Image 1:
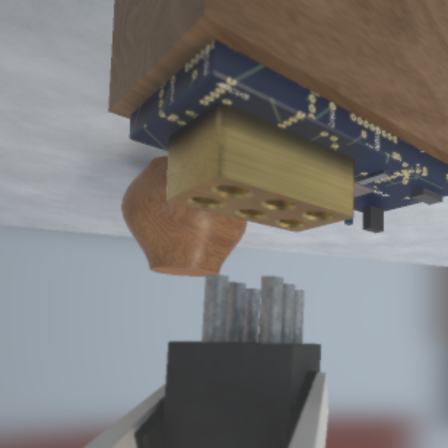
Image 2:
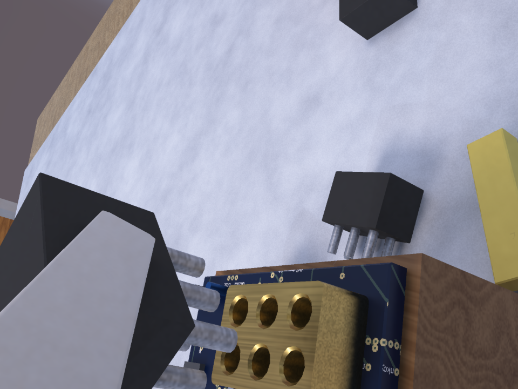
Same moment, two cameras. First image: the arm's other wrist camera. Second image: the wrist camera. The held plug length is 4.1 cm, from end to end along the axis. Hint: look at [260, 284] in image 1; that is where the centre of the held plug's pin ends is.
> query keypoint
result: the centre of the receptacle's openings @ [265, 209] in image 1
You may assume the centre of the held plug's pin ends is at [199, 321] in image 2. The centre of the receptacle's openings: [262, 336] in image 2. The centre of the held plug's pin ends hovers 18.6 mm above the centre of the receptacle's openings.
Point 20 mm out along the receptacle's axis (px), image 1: [262, 290]
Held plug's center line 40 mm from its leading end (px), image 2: [18, 277]
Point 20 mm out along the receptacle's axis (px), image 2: [193, 320]
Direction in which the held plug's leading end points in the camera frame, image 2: [0.76, 0.33, 0.56]
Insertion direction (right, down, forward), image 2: [0.77, 0.32, 0.55]
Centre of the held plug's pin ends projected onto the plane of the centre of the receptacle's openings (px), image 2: [264, 336]
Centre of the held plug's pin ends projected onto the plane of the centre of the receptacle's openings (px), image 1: [263, 209]

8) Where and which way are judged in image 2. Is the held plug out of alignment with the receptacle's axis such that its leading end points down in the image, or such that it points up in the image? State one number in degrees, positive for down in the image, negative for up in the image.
1

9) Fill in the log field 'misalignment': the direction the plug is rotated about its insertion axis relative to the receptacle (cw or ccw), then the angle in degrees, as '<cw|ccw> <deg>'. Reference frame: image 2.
cw 42

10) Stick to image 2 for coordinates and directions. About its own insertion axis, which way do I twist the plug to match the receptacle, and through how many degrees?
Counterclockwise, through 42 degrees.

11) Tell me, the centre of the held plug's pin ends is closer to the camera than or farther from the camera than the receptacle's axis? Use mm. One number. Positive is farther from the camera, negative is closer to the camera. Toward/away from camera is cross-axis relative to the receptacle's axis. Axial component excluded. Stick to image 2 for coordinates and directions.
-0.6
